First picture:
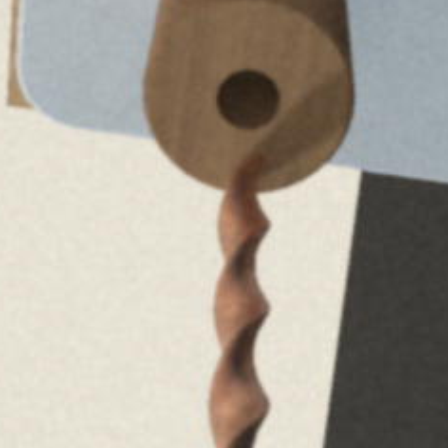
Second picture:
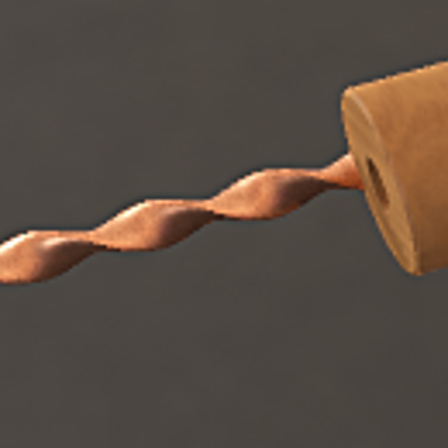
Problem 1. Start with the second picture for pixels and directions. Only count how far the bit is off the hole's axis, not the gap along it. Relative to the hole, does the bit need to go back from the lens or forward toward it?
Forward toward the lens, 6 mm.
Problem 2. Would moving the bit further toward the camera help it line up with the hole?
Yes
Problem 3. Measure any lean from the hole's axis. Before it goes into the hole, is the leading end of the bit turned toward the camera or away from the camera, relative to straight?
toward
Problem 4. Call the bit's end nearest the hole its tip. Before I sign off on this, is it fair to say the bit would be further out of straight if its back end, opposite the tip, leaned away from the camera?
Yes
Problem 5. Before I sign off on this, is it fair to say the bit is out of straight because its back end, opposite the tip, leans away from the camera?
Yes
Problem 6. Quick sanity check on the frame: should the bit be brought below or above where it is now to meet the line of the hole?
Below
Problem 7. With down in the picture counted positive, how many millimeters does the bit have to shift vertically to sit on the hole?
2 mm
